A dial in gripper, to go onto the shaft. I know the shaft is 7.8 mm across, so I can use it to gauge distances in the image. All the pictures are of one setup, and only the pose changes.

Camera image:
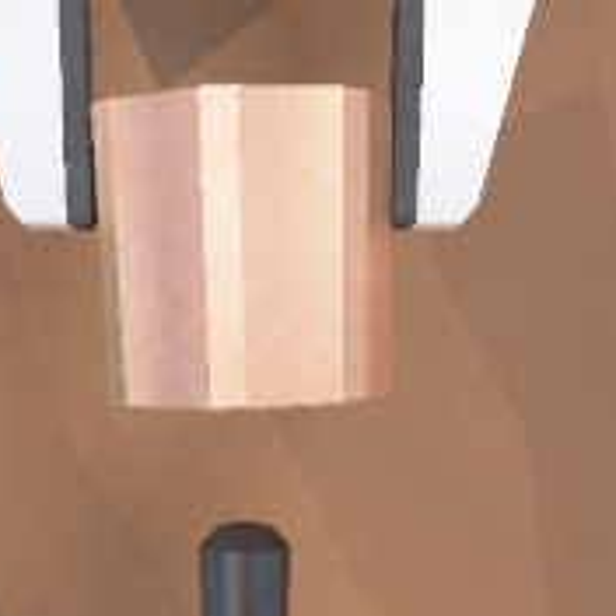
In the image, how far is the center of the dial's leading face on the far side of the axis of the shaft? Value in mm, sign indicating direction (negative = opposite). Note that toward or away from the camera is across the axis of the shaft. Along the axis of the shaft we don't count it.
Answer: 4.4

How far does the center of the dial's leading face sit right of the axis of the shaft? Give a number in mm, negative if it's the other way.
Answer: 0.1

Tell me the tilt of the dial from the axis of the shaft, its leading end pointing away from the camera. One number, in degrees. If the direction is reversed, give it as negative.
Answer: -1
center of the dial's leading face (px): (246, 399)
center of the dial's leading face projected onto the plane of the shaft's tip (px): (246, 517)

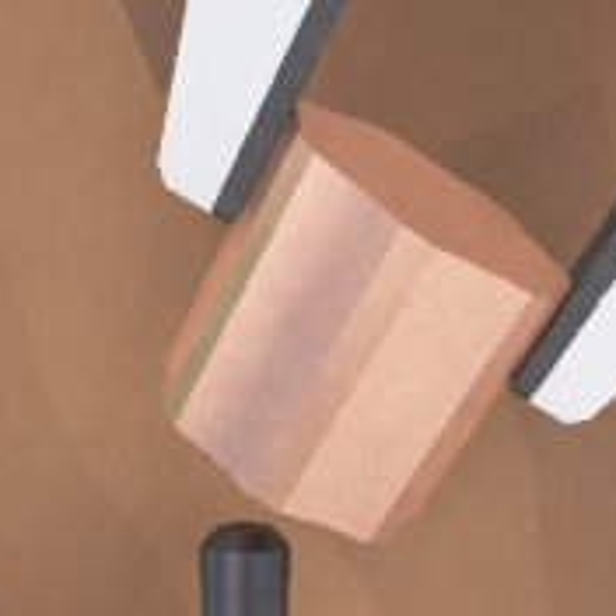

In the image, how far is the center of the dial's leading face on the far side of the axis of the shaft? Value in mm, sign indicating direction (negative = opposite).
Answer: -1.2

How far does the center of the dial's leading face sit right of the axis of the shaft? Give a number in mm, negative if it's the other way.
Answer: 3.6

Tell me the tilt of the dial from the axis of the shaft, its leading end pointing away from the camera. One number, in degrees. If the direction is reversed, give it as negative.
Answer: 19
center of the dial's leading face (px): (288, 448)
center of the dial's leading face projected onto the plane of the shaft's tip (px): (286, 529)

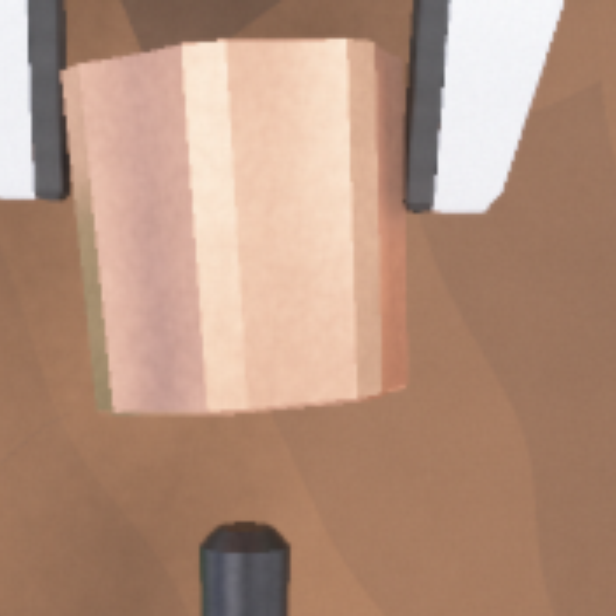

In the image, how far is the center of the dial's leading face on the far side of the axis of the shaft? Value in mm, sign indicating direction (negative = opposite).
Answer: -7.9

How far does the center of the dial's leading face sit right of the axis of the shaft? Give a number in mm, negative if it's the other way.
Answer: 0.2

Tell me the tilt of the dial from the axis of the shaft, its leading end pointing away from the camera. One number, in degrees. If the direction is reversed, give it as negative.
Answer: -1
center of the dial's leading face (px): (247, 399)
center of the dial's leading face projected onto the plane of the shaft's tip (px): (247, 545)

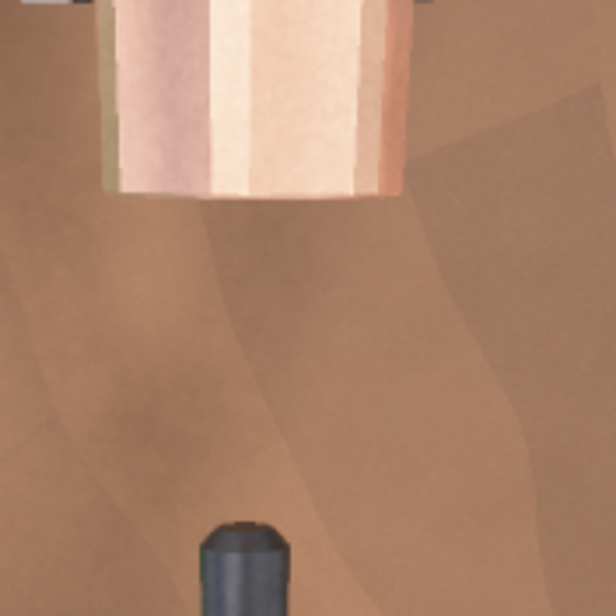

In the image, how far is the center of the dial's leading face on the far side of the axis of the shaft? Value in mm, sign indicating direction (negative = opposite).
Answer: 3.3

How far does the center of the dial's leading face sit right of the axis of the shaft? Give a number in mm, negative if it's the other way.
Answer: 0.3

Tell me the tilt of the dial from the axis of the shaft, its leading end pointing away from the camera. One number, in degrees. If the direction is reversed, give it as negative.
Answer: 4
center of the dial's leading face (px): (248, 194)
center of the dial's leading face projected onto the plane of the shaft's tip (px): (248, 520)

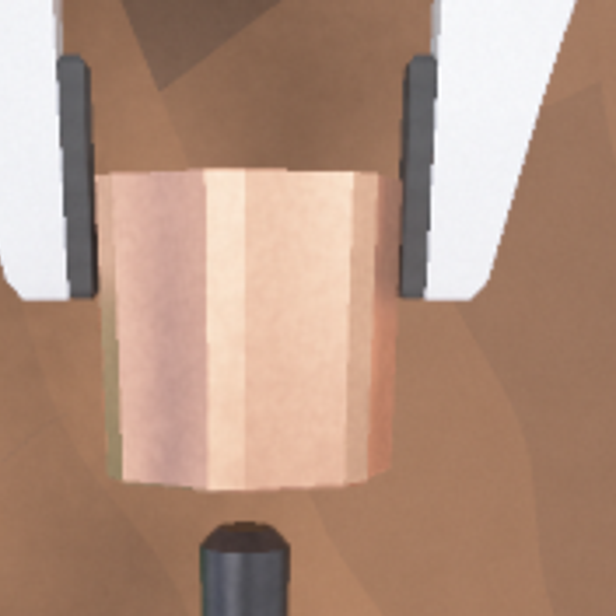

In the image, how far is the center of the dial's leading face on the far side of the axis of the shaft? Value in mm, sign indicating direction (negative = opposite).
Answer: 0.0

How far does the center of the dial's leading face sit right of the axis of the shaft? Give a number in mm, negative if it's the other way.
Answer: 0.0

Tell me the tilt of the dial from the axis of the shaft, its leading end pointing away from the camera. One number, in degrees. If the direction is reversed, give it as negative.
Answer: 0
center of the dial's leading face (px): (244, 470)
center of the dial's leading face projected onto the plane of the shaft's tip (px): (244, 526)

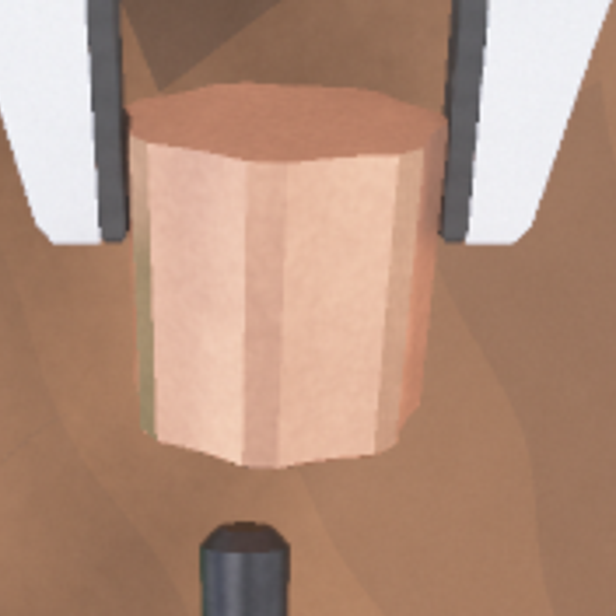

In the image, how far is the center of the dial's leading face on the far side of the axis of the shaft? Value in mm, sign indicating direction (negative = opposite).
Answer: 2.9

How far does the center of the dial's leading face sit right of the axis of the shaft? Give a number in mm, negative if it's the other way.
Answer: 2.5

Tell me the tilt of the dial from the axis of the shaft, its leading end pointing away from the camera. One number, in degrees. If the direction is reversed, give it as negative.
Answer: 17
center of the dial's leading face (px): (274, 407)
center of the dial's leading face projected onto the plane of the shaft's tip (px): (273, 520)

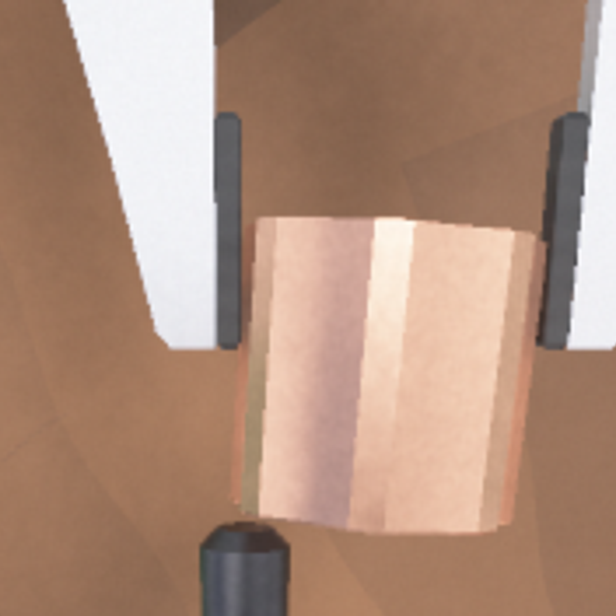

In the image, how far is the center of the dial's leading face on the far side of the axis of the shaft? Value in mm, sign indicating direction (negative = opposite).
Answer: 0.6

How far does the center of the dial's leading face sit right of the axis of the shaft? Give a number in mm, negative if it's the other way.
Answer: 10.6

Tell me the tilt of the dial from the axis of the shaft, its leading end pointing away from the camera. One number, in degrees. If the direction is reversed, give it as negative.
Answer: -3
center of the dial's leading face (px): (368, 514)
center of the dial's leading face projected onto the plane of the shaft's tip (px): (368, 526)
